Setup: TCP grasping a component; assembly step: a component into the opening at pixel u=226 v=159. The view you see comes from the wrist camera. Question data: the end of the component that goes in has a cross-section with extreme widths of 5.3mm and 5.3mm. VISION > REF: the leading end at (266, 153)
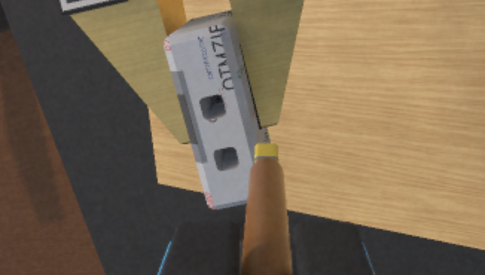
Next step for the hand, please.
Swing the component's back end 3° away from the camera, pivoting on its leading end. Roll it 13° counterclockwise, as seen from its back end. Move the component 9 mm left and 6 mm away from the camera. Then slide it straight in.

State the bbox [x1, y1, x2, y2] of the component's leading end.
[255, 142, 278, 164]

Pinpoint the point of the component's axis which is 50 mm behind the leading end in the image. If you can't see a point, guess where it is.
(266, 265)

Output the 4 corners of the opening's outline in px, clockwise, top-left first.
(212, 150), (235, 145), (240, 167), (218, 172)

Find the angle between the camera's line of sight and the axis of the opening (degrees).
23°

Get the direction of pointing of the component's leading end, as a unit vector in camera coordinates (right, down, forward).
[0.00, -0.17, 0.99]

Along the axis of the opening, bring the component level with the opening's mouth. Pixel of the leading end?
(267, 143)
